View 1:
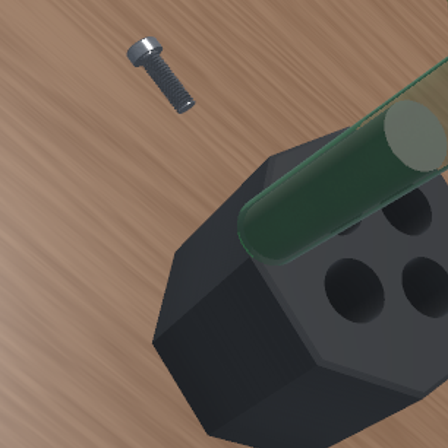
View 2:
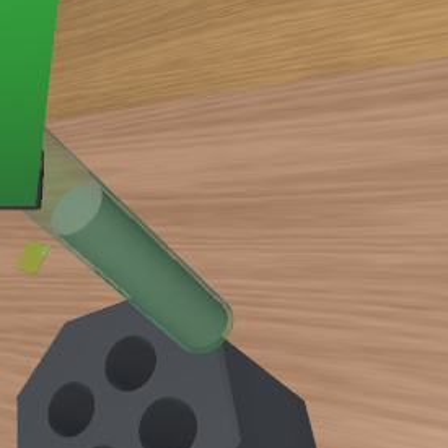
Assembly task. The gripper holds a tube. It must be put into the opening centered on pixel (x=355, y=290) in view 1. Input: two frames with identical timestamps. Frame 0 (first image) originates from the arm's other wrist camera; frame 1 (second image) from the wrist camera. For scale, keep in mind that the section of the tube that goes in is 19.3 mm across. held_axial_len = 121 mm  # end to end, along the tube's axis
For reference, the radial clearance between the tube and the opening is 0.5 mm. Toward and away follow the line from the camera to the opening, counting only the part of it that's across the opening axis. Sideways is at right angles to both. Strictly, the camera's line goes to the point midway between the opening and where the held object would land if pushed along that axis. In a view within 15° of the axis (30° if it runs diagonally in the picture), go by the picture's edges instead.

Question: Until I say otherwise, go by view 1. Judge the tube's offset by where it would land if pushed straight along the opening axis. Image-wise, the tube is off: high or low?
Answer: High
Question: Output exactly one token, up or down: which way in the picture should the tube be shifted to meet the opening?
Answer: down
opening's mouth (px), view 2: (129, 363)
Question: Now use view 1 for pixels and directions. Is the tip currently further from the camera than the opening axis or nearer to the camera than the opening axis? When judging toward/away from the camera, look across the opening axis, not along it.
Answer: nearer
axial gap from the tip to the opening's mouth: 10.3 mm
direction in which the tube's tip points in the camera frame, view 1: [-0.62, 0.34, 0.71]
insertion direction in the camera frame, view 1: [-0.61, 0.45, 0.66]
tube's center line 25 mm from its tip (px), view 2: (161, 286)
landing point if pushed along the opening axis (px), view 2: (221, 338)
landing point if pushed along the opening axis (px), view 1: (251, 247)
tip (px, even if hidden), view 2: (205, 326)
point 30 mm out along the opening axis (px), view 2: (79, 331)
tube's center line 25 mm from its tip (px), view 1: (317, 200)
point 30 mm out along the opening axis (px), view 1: (414, 247)
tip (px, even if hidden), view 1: (269, 231)
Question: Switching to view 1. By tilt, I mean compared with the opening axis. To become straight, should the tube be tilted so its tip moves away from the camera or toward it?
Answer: It should be tilted so its tip moves toward the camera.
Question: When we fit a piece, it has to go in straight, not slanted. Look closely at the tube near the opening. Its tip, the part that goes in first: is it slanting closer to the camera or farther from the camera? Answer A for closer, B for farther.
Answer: B
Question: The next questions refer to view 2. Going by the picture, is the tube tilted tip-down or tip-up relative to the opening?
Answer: tip-down
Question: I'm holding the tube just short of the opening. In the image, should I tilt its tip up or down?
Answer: Up
